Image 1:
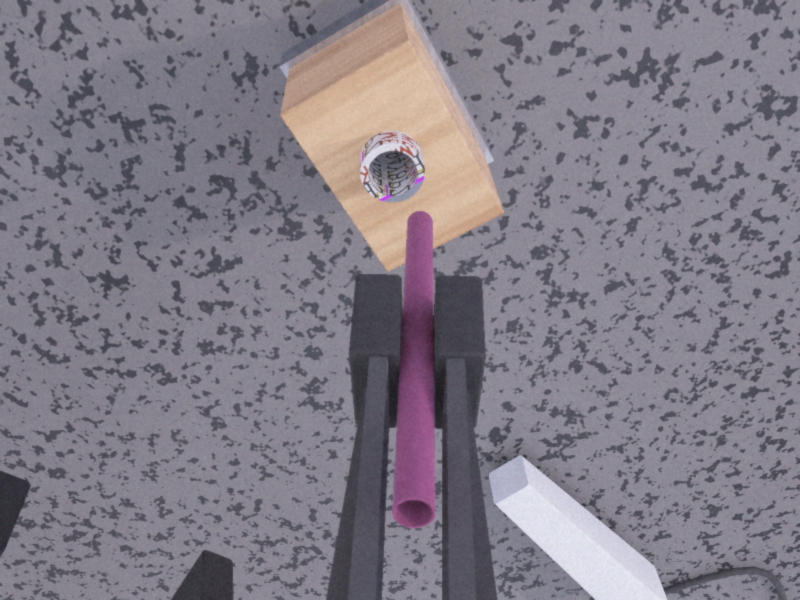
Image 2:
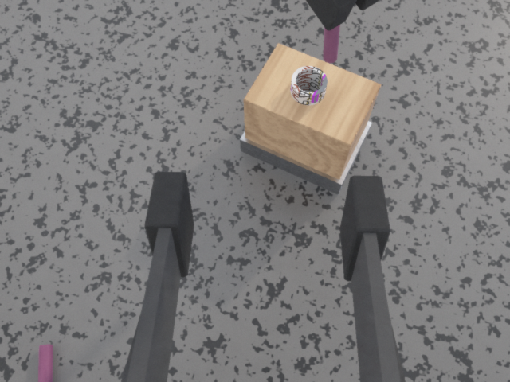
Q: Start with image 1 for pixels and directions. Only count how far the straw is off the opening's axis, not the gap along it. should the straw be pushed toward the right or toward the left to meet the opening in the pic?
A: toward the left
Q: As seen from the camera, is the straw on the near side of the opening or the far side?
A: far
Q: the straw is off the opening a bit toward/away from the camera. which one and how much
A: away, 5.1 mm
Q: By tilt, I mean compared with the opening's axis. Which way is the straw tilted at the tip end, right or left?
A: Right
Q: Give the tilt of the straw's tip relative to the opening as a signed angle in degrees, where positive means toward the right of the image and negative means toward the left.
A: +5°
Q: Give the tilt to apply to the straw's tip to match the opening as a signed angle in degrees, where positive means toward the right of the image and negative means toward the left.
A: -5°
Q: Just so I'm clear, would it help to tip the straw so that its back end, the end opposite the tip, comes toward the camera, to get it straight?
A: No
